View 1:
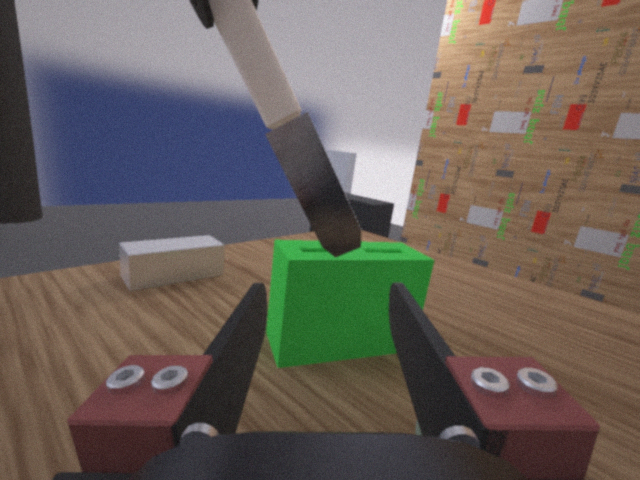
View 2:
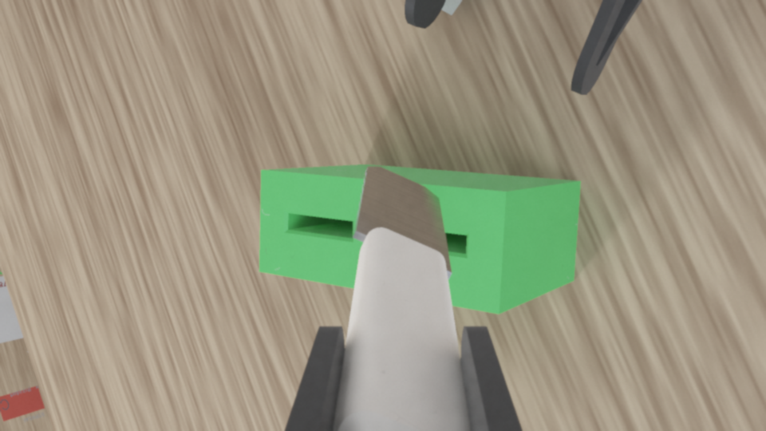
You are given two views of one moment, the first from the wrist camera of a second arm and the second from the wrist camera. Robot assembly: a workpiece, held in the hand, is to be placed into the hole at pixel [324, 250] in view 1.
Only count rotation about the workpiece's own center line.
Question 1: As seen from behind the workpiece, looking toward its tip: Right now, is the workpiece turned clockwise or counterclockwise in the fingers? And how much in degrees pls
Clockwise, 25 degrees
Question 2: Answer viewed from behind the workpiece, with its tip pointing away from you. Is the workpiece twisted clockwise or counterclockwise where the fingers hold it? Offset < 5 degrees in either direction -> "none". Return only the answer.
Clockwise
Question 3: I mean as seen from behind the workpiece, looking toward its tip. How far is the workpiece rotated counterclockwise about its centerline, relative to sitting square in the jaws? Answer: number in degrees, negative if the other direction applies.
-25
